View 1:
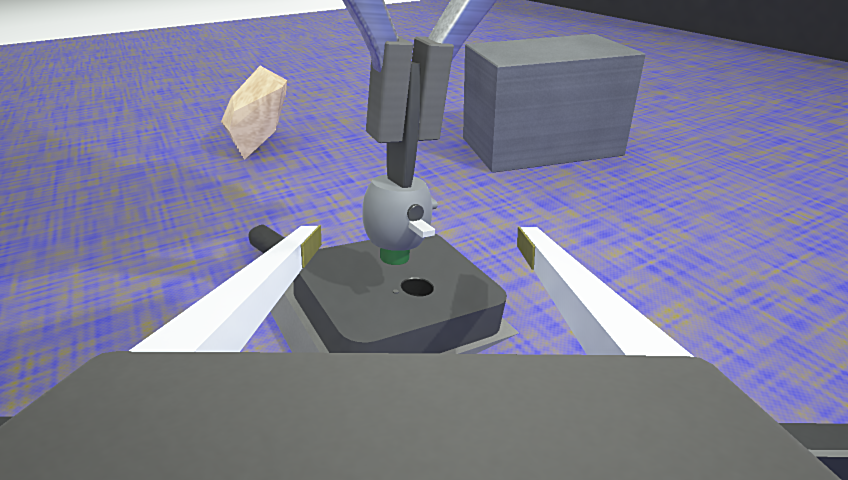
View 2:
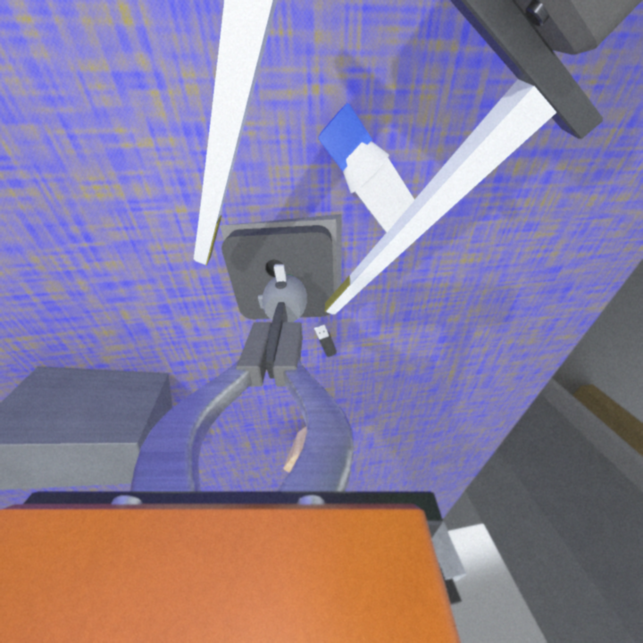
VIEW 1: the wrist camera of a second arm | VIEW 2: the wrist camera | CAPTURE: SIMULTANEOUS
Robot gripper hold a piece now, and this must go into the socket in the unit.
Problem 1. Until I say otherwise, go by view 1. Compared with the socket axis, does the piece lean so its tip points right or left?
right
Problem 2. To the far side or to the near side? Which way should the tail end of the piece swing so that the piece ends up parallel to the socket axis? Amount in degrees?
near side, 3.5°
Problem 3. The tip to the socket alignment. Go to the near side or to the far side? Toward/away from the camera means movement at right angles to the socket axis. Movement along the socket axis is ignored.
far side
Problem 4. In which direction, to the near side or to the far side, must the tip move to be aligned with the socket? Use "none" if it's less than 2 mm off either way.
far side
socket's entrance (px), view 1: (417, 286)
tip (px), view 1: (394, 258)
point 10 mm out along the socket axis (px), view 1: (420, 262)
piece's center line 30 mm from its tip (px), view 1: (399, 173)
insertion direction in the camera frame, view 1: [-0.11, 0.87, 0.47]
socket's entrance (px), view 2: (275, 268)
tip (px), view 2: (288, 281)
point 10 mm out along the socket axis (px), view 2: (272, 276)
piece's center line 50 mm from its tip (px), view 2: (276, 344)
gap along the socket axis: 12.2 mm
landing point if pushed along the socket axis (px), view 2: (290, 271)
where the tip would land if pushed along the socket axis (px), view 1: (391, 288)
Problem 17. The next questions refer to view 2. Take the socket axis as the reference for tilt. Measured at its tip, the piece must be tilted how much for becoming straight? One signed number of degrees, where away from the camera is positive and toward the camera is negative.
+3.8°
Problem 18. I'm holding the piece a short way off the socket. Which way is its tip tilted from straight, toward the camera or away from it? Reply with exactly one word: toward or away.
toward
